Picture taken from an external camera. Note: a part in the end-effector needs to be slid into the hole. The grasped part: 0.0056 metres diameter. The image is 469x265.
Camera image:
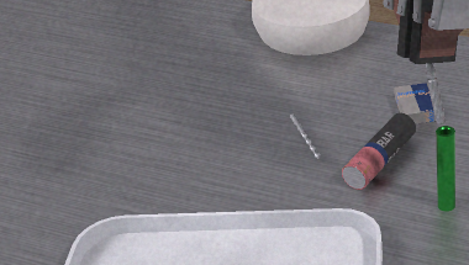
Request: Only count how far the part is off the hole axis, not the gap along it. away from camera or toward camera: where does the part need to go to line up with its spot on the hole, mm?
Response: toward camera, 2.7 mm

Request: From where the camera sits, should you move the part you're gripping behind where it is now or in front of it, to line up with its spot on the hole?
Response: In front

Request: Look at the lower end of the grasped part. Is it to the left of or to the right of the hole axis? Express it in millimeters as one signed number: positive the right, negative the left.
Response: -2.3

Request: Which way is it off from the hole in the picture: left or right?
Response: Left

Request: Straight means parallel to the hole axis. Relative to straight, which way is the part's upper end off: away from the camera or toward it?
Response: Its upper end is off away from the camera.

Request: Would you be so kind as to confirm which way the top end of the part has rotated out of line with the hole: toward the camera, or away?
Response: Away

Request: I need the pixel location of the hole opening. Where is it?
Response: (445, 131)

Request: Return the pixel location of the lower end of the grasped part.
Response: (441, 122)

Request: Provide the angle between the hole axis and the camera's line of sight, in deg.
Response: 55°

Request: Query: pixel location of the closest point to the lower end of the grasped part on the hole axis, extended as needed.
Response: (445, 124)

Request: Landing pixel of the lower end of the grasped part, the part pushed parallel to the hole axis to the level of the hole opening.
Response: (441, 128)

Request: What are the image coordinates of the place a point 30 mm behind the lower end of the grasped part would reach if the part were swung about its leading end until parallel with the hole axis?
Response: (440, 77)
